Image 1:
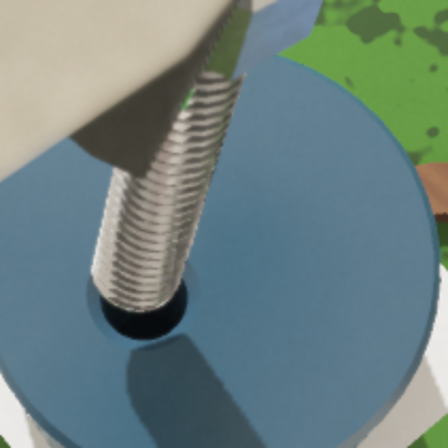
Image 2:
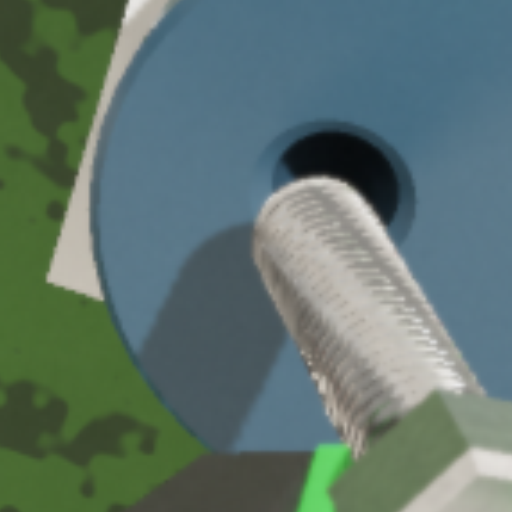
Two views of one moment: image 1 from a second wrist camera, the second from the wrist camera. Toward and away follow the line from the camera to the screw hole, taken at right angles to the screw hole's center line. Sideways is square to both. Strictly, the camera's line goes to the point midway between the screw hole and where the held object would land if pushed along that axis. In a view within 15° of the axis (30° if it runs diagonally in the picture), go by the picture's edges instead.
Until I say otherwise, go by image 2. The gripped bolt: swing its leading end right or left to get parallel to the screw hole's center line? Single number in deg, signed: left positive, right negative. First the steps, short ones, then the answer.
Leading end at [312, 233]
30 mm back along its center line: [409, 412]
If it were straight, that would be at [248, 421]
The difference has a component of 149.2 px right
At about 15.25 px/mm, that's 149.2 / 15.25 = 9.8 mm
Its tail end leans asin(9.8 / 30) = 19° that way, so its leading end points left
Final answer: -19
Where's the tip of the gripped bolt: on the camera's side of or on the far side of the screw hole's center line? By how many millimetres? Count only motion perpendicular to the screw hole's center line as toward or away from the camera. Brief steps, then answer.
Image 2: leading end at [312, 233], screw hole at [332, 198]
Image 1: leading end at [135, 276], screw hole at [143, 294]
Let g be the gap along the axis, d the offset away from image 2's camera, and s the offset to the right in image 2
s ≈ -0.6 mm
In image 2 it looks 3.1 mm out along the axis: 0.42 g + 0.91 d = 3.1
In image 1 it looks 2.1 mm out along the axis: 0.26 g - 0.8 d + 0.55 s = 2.1
Solving: g = 8.2 mm, d = -0.4 mm
Final answer: 0.4 mm to the camera's side
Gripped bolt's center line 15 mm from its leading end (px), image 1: [156, 197]
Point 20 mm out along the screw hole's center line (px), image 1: [138, 244]
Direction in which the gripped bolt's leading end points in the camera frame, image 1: [-0.19, 0.48, 0.86]
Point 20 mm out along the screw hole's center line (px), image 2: [296, 306]
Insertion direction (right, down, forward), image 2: [0.03, -0.47, 0.88]
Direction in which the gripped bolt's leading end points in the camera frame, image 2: [-0.32, -0.45, 0.84]
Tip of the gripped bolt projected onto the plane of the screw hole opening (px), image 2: [326, 191]
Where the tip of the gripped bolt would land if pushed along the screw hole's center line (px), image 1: [137, 295]
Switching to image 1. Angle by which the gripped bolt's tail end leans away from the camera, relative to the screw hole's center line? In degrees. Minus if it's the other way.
16
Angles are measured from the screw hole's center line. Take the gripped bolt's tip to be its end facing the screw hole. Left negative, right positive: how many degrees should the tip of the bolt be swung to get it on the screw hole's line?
12°
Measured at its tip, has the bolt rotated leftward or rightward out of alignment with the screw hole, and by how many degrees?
Leftward, 12°
